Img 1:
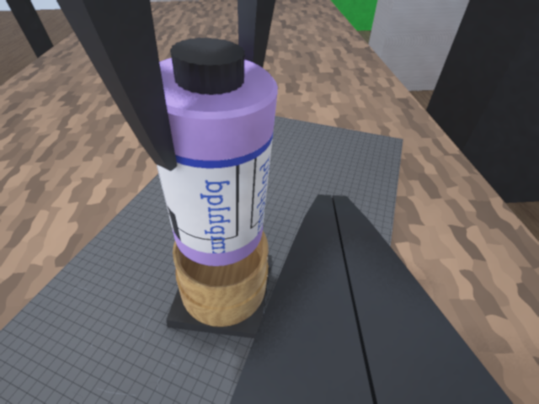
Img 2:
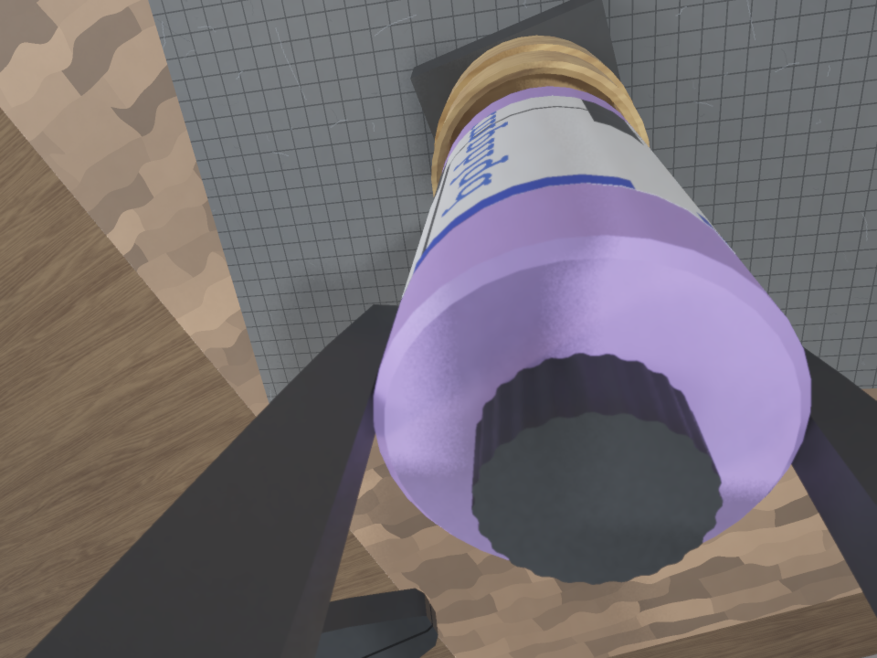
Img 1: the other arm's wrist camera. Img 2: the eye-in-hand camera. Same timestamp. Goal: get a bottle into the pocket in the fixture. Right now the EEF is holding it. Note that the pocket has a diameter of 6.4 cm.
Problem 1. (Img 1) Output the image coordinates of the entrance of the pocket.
(221, 246)

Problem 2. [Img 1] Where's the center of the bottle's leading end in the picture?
(219, 229)

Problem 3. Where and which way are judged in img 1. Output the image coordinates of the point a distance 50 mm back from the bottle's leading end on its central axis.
(216, 177)

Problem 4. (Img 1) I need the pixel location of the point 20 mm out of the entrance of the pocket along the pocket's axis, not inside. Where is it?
(220, 229)

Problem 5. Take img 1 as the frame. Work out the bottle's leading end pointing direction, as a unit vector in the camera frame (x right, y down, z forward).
[-0.09, 0.69, 0.72]

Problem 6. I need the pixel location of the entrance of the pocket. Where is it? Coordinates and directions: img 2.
(538, 178)

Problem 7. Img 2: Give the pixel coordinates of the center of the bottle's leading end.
(542, 193)

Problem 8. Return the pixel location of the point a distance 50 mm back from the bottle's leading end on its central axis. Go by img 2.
(553, 264)

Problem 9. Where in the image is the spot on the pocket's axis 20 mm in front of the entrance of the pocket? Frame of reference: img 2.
(541, 198)

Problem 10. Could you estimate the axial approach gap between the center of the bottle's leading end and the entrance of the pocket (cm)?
1.92 cm

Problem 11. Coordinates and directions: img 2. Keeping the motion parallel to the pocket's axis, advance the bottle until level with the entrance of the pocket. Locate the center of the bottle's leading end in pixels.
(539, 175)

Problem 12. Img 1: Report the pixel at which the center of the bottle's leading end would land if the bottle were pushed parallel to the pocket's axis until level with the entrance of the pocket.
(220, 245)

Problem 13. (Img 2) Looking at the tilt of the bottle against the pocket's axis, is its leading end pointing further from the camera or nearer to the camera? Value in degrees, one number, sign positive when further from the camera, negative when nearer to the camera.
0
